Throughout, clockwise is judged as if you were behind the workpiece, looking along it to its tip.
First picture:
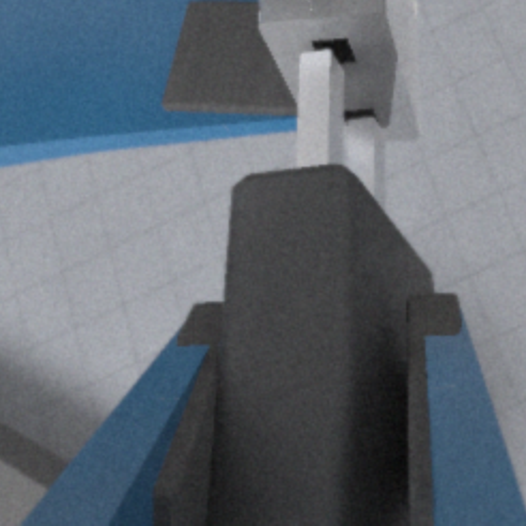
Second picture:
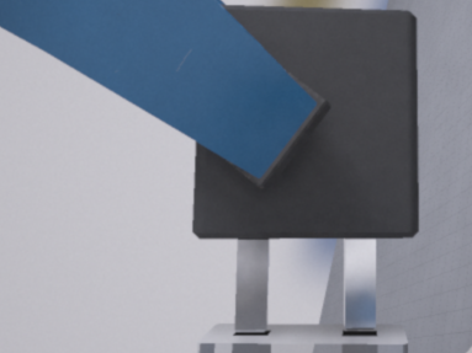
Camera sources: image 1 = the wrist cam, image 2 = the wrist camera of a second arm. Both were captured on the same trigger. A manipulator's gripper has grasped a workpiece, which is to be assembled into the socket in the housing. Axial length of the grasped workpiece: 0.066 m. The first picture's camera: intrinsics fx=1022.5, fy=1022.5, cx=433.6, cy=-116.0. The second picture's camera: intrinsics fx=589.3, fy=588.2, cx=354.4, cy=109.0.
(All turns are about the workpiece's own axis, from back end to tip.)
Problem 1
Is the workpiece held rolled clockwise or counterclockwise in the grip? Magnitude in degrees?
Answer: 13° counterclockwise
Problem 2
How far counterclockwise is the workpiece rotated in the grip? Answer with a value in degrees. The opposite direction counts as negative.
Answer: 13
